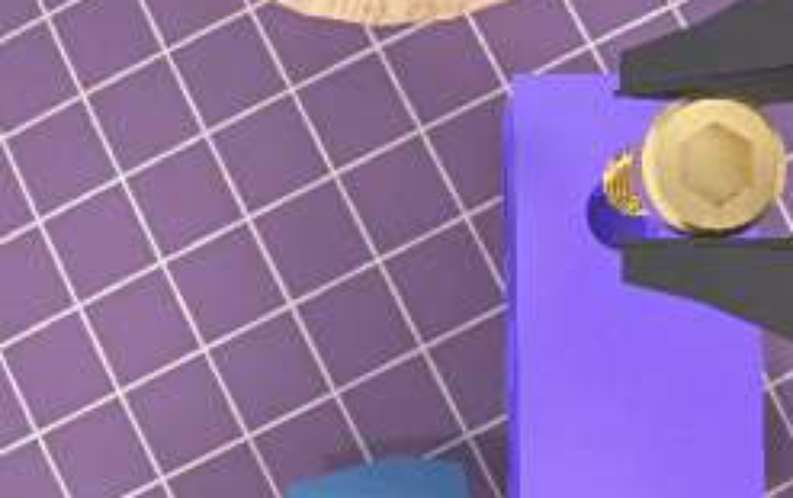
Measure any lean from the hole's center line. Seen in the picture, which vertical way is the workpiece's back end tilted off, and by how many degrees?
Down, 7°
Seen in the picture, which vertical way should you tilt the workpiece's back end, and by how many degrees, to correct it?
Up, 7°
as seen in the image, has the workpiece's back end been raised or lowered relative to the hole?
it's been lowered.
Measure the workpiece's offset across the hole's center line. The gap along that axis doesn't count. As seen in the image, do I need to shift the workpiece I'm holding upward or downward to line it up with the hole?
downward
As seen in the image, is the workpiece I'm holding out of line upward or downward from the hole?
upward
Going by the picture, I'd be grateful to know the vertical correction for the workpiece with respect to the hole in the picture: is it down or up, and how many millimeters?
Down, 3 mm
